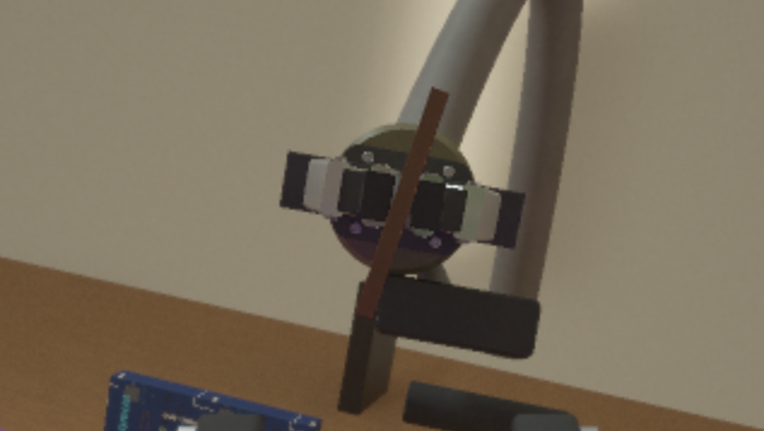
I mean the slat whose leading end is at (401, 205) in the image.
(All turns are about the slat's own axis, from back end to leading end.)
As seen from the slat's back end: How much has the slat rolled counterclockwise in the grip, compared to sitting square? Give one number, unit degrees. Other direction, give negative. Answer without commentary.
9
